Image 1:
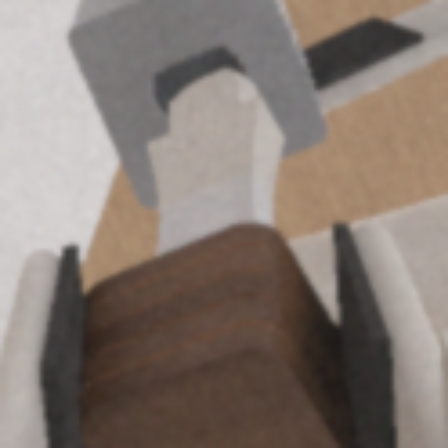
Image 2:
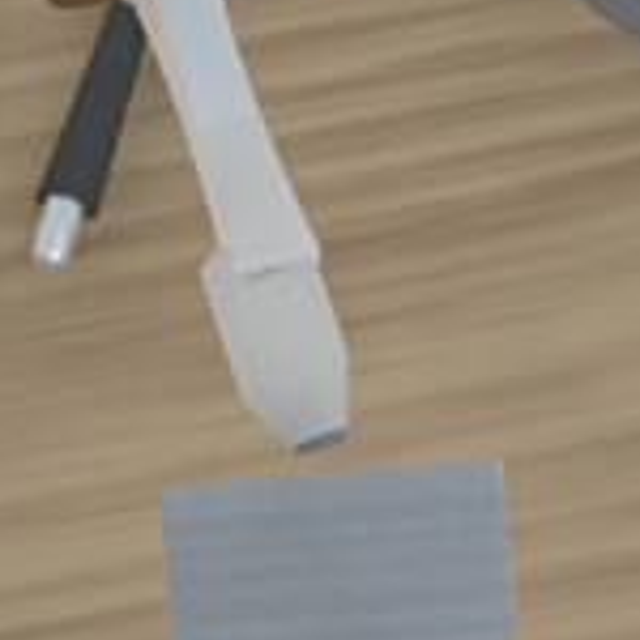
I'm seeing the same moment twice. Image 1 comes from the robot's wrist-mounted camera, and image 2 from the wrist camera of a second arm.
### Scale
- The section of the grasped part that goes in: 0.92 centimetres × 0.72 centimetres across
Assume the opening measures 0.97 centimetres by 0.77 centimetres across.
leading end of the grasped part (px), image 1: [215, 85]
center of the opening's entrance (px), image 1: [198, 85]
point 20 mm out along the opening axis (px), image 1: [200, 141]
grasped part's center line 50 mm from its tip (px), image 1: [217, 427]
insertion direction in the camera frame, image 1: [-0.01, -0.24, 0.97]
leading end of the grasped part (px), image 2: [327, 440]
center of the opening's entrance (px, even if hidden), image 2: [330, 484]
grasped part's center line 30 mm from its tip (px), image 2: [193, 40]
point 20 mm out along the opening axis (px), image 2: [306, 194]
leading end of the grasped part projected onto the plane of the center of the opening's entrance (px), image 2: [330, 482]
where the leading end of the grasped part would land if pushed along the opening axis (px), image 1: [214, 78]

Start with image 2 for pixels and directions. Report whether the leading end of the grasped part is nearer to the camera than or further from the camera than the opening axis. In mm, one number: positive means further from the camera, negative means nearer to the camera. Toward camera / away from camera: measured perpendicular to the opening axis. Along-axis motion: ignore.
-2

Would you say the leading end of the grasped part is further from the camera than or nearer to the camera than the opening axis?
nearer

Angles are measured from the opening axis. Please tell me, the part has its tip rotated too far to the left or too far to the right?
Too far to the right.

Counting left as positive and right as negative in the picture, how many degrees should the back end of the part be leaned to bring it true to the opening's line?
-14°

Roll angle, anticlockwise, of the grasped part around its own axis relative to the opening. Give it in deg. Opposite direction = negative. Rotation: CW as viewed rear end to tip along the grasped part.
5

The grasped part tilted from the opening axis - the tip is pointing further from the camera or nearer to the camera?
nearer

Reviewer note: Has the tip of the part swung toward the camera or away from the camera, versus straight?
The tip has swung 7° toward the camera.

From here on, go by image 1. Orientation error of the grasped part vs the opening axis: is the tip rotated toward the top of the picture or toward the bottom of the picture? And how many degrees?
up, 15°
